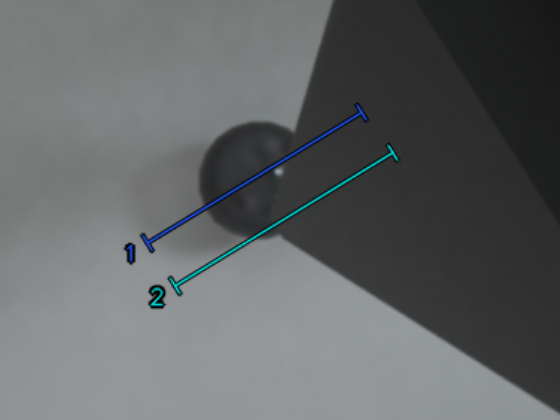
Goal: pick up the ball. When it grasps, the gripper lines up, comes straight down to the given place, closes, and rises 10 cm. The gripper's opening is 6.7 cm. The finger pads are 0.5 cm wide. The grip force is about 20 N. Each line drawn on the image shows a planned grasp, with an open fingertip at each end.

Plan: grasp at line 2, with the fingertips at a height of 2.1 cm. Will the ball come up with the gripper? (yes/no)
no
